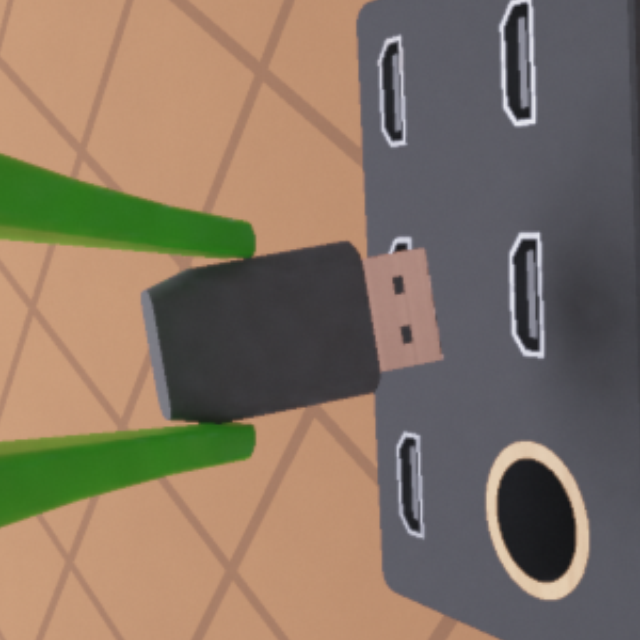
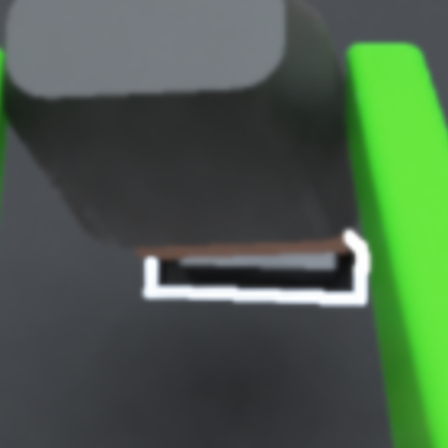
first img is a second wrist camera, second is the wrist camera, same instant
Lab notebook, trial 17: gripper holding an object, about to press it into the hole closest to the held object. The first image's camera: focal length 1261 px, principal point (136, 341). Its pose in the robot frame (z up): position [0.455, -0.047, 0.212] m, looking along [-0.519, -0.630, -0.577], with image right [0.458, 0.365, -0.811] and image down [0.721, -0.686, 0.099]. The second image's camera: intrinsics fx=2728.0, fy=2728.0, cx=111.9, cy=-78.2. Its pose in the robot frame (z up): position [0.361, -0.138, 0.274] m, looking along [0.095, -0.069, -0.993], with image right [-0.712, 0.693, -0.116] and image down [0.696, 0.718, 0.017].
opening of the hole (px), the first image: (526, 294)
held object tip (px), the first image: (427, 303)
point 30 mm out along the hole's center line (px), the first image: (321, 313)
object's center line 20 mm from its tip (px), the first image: (275, 332)
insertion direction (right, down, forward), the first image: [0.93, -0.09, 0.35]
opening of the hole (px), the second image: (256, 255)
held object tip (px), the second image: (244, 225)
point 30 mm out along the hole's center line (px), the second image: (229, 194)
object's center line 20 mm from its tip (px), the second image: (192, 124)
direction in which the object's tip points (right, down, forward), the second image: [0.20, 0.40, 0.89]
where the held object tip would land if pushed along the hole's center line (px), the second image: (257, 253)
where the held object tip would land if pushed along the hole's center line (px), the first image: (525, 294)
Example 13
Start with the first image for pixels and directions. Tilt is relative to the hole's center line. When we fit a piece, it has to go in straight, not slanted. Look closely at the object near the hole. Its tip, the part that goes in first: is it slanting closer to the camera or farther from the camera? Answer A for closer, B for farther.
A
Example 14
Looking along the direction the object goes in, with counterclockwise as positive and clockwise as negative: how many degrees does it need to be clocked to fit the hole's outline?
-3°
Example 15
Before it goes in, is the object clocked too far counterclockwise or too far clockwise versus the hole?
counterclockwise
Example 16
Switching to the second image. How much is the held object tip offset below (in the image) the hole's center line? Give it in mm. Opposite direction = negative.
-0.2
